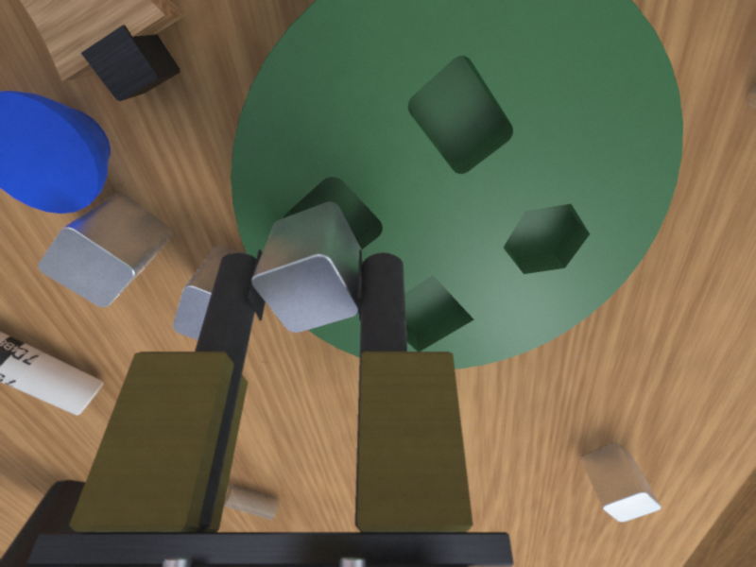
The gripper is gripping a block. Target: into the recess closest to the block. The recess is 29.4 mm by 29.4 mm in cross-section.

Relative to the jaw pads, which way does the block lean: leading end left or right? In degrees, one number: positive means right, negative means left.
0
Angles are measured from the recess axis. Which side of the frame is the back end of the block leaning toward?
Right
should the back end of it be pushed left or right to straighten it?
left
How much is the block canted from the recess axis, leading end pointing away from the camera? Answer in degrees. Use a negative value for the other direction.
-5
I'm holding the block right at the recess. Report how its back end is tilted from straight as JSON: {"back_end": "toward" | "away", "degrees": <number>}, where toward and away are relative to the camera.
{"back_end": "away", "degrees": 5}
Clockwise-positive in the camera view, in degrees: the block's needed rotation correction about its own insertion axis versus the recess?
-19°
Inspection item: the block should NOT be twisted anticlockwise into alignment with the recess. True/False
False
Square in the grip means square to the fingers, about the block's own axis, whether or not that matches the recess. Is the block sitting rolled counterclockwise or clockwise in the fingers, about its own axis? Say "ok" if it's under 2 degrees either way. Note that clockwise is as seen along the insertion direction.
counterclockwise
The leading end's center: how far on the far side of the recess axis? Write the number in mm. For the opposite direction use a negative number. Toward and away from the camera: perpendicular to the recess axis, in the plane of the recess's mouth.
5
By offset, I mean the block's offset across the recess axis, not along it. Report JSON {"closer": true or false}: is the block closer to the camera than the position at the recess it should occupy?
{"closer": false}
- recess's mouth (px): [333, 225]
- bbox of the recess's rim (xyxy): [277, 170, 388, 272]
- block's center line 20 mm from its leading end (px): [311, 273]
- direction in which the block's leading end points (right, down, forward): [0.00, -0.64, 0.77]
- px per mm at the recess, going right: 2.7
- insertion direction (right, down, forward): [0.01, -0.56, 0.83]
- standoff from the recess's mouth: 4 mm
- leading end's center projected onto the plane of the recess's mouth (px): [320, 234]
